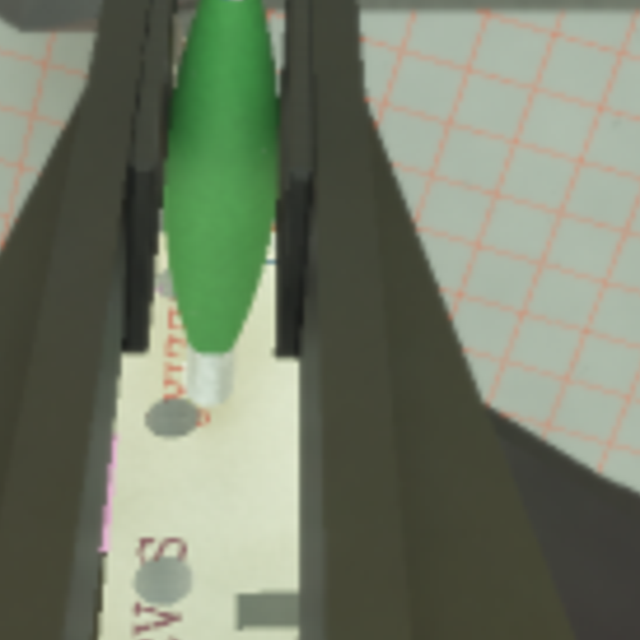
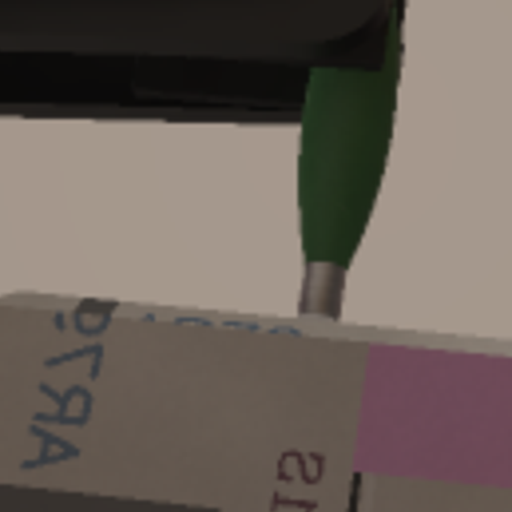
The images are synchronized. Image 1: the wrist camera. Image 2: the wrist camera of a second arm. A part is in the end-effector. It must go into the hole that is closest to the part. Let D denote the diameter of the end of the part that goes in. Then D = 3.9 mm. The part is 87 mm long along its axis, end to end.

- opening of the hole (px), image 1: (172, 417)
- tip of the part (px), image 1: (209, 388)
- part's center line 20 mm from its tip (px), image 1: (221, 175)
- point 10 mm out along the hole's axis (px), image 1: (168, 317)
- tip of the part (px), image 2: (317, 320)
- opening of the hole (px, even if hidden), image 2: (338, 389)
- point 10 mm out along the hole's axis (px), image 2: (353, 287)
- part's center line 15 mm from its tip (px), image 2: (341, 168)
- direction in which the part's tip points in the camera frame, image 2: [-0.14, 0.90, -0.41]
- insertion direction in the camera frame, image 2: [-0.13, 0.87, -0.48]
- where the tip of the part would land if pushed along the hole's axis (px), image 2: (309, 373)
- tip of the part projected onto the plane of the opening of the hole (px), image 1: (210, 438)
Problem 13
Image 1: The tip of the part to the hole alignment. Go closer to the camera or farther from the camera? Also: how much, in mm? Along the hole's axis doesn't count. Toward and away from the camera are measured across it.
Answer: 2 mm farther
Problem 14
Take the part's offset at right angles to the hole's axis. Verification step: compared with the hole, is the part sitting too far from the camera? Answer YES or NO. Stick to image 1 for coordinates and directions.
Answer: NO
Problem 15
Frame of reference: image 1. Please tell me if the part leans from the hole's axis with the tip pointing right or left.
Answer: left
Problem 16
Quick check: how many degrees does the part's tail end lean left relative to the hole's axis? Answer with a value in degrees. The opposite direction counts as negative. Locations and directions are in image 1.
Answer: -4
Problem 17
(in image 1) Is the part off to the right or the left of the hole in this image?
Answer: The right
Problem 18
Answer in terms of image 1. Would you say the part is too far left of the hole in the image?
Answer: No
